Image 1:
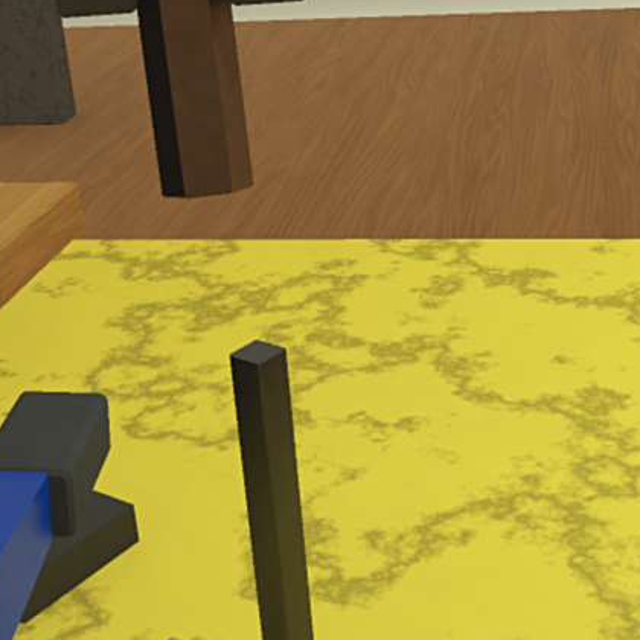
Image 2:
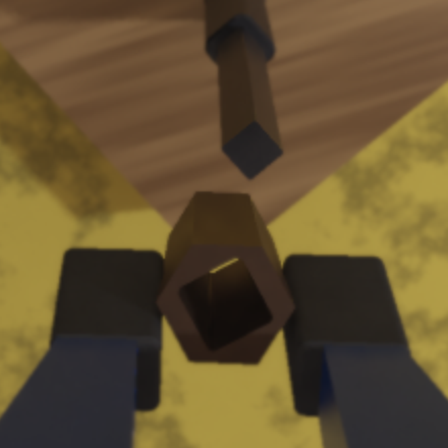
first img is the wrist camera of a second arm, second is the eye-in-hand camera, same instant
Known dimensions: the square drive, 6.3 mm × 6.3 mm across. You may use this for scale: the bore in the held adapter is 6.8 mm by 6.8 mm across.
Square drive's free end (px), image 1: (257, 351)
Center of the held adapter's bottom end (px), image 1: (208, 192)
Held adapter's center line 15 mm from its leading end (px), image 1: (194, 83)
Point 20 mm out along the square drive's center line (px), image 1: (244, 225)
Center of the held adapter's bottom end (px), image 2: (220, 237)
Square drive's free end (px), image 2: (252, 150)
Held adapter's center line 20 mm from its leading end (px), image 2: (222, 265)
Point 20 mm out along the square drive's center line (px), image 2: (257, 197)
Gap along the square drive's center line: 26.5 mm
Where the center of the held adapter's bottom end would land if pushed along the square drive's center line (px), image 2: (218, 170)
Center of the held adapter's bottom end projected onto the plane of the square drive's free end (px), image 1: (228, 364)
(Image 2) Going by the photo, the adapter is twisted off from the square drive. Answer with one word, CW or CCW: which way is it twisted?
CW
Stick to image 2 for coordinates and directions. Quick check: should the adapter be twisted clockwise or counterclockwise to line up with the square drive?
counterclockwise
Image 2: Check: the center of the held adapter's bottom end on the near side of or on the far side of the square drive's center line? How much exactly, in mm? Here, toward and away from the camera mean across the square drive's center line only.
2.4 mm to the far side
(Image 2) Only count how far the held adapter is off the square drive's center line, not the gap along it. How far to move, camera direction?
2.4 mm toward the camera.
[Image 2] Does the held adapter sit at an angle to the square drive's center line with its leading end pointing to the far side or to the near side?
Far side
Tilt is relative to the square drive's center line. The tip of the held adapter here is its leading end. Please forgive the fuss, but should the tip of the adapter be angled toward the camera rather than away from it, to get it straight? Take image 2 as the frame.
Yes
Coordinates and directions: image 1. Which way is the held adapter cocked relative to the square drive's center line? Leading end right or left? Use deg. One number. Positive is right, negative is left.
1
